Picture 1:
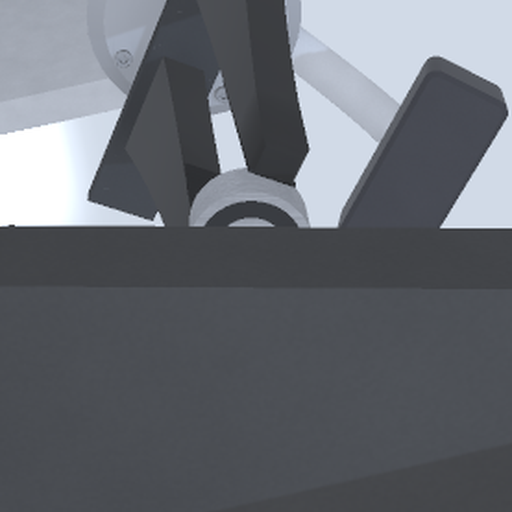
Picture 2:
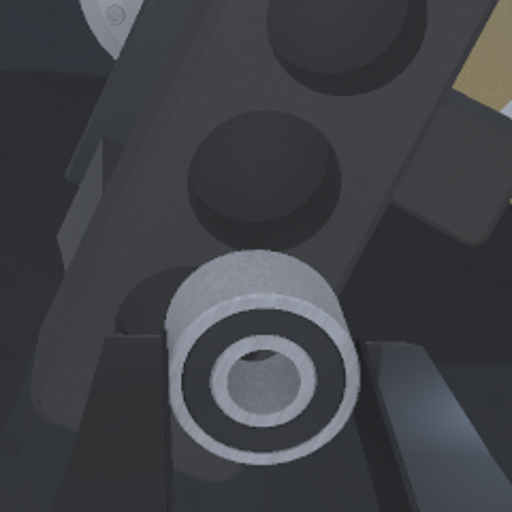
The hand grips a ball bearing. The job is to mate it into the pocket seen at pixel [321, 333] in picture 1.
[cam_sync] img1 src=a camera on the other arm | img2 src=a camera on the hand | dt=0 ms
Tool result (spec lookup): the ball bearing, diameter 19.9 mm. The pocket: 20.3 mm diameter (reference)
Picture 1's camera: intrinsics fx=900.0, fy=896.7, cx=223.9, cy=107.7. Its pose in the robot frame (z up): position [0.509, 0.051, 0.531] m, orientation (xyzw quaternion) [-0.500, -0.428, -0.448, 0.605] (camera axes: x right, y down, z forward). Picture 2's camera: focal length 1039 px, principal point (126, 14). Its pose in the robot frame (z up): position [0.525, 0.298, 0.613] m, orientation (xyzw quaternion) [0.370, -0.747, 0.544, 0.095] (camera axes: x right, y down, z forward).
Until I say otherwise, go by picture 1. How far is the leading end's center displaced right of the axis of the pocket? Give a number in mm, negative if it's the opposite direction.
-9
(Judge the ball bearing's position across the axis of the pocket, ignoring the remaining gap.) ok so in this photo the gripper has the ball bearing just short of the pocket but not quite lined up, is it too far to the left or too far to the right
too far to the left
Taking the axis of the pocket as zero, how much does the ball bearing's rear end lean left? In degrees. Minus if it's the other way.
0.0
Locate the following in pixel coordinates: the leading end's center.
(250, 248)
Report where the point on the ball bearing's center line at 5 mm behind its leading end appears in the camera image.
(249, 233)
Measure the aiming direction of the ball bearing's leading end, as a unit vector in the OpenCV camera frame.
[0.01, 0.34, -0.94]
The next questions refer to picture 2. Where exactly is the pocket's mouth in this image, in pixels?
(264, 183)
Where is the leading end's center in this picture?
(253, 331)
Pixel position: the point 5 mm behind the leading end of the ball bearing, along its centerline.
(258, 356)
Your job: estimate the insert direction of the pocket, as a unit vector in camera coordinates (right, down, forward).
[0.01, -0.24, 0.97]
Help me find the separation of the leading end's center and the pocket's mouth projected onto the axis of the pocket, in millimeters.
23
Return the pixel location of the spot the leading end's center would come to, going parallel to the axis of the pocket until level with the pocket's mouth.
(234, 237)
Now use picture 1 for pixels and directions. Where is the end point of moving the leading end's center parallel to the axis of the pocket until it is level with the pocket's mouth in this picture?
(257, 334)
